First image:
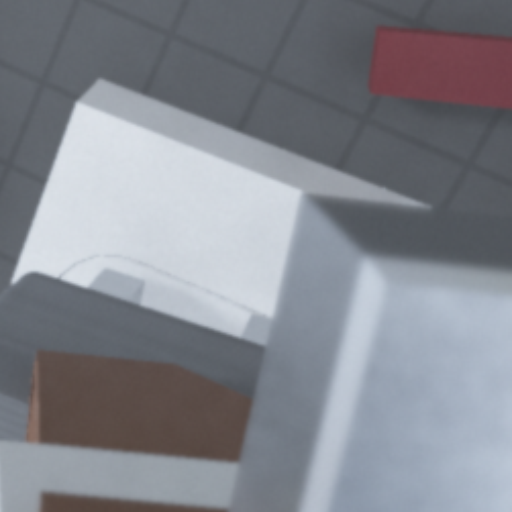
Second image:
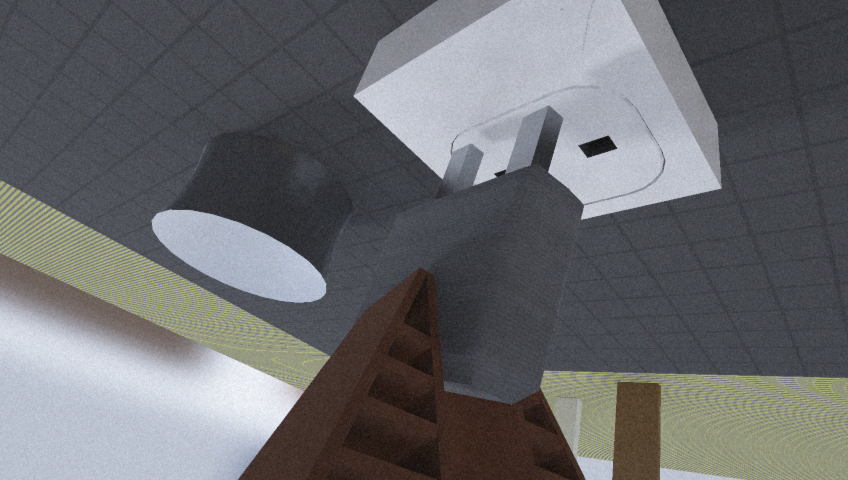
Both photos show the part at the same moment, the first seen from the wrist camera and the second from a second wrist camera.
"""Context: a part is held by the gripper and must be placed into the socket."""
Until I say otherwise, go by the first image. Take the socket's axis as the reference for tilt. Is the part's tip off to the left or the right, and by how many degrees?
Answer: The right, 8.7°

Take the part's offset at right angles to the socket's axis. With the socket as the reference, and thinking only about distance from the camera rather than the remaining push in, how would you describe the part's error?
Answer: Closer to the camera than the target

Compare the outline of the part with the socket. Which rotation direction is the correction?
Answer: Clockwise

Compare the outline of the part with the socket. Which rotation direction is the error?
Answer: Counterclockwise

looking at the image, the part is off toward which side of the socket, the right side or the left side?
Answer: the right side
